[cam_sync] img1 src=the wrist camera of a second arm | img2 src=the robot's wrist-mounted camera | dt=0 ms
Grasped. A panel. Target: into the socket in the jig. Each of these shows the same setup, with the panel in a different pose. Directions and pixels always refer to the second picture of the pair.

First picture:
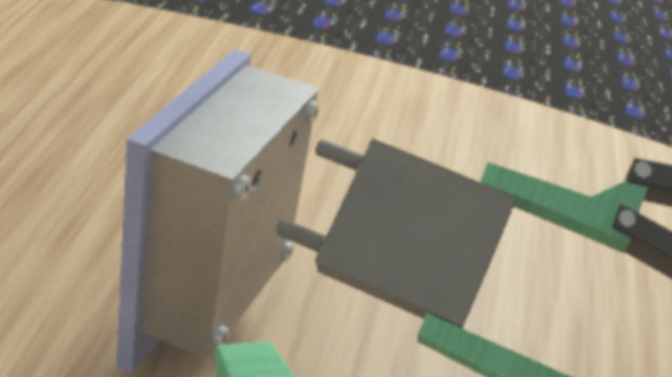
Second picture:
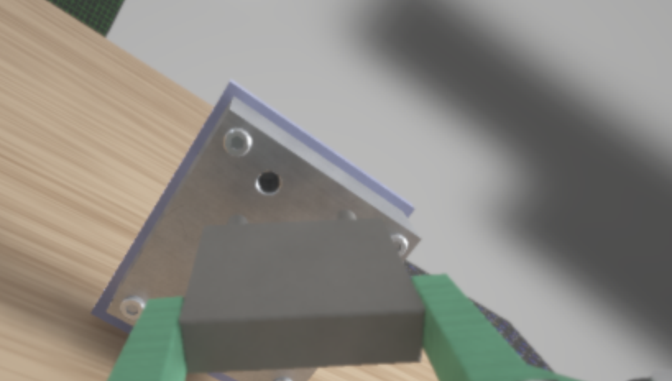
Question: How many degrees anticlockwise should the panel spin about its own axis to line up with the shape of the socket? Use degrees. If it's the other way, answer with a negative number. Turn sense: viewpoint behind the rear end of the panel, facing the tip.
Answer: -36.2
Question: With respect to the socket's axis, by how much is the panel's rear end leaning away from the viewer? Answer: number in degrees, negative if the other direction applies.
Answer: 1.2
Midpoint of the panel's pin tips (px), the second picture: (291, 220)
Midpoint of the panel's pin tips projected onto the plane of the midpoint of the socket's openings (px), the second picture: (289, 209)
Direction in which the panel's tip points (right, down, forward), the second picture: [-0.04, -0.46, 0.89]

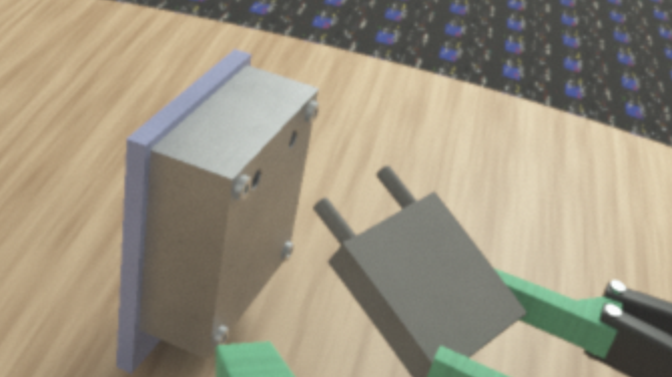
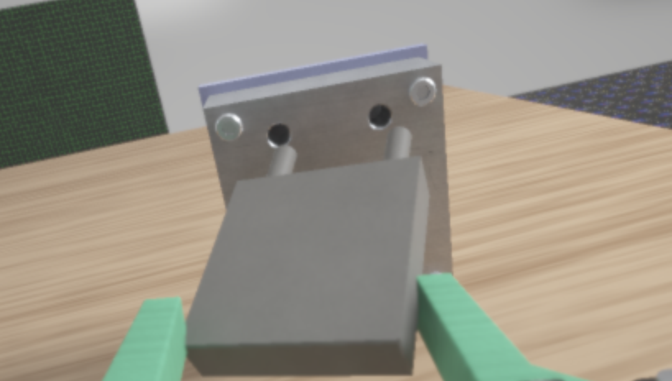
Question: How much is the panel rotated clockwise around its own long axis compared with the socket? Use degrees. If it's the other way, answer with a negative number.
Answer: -7.7
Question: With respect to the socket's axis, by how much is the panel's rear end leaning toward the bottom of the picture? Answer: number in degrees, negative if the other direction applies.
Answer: 26.7
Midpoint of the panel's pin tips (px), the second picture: (340, 143)
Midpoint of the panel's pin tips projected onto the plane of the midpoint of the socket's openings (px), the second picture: (329, 125)
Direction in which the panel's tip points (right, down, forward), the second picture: [0.19, -0.79, 0.58]

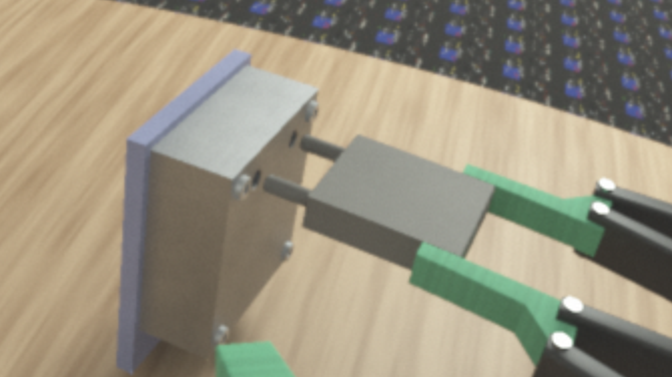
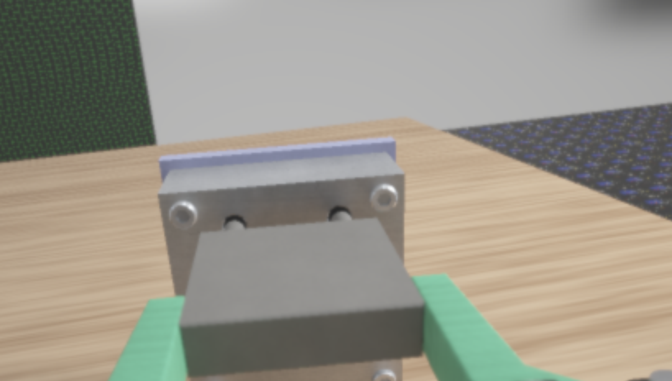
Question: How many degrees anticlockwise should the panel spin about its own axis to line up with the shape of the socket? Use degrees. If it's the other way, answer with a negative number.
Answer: 0.0
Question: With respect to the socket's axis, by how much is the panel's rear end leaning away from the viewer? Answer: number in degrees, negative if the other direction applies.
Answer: 0.0
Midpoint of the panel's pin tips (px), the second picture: (287, 225)
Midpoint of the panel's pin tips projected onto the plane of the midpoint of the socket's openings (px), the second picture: (287, 221)
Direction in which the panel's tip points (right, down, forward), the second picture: [-0.06, -0.44, 0.90]

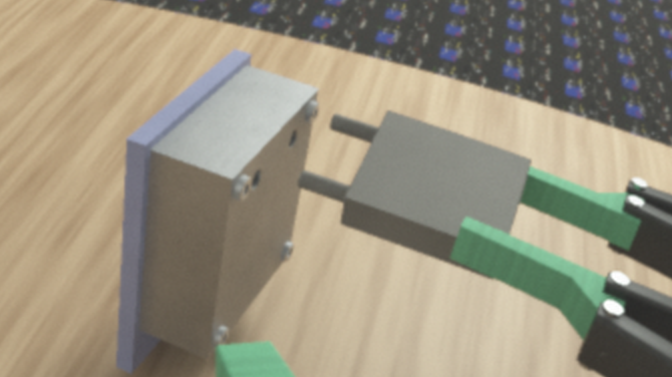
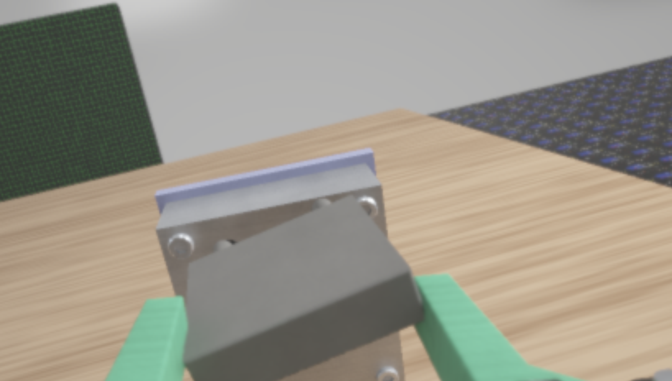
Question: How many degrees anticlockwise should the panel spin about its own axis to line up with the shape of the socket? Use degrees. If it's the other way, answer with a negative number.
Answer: -11.0
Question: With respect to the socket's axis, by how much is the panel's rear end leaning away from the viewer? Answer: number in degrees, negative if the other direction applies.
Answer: -0.3
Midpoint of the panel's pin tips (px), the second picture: (272, 228)
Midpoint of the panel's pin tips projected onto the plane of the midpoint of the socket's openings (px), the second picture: (270, 214)
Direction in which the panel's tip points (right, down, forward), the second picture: [-0.13, -0.43, 0.90]
